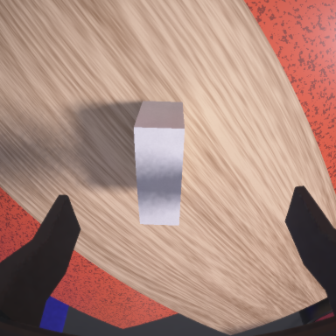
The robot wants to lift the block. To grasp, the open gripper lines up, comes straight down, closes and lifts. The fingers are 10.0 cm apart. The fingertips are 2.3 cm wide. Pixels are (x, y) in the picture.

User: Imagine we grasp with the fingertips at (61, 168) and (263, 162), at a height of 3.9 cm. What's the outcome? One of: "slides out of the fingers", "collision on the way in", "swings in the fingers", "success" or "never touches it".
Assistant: never touches it
